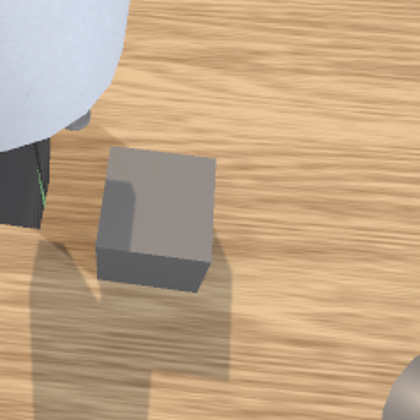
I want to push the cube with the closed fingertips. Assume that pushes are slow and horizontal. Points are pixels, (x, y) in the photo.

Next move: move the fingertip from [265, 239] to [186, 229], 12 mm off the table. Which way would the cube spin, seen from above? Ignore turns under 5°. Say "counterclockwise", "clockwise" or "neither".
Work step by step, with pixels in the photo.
In the photo, it goes mostly left.
The center of mass is at [154, 221].
The push's line passes through the center of mass.
Pushing left, through the center of mass, slides it with almost no turn.
Answer: neither
